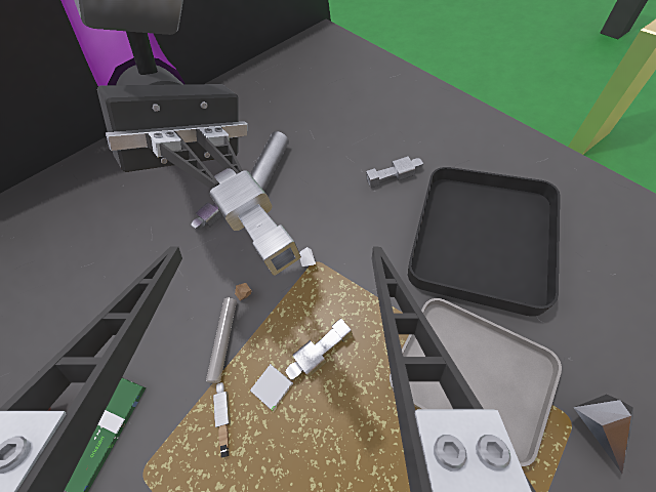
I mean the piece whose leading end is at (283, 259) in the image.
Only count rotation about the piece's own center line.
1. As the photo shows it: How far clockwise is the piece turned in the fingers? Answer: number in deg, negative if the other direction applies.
-26
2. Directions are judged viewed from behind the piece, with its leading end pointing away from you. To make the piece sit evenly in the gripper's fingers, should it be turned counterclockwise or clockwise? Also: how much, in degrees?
Counterclockwise, 26°
